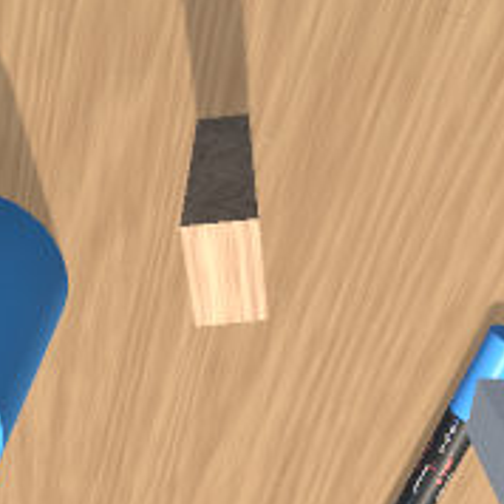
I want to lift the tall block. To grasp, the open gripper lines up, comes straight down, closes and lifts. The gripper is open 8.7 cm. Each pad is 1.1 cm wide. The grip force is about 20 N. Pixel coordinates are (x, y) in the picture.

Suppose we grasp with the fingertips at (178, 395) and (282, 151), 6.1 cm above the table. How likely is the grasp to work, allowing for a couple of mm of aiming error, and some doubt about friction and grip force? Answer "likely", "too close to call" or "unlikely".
too close to call
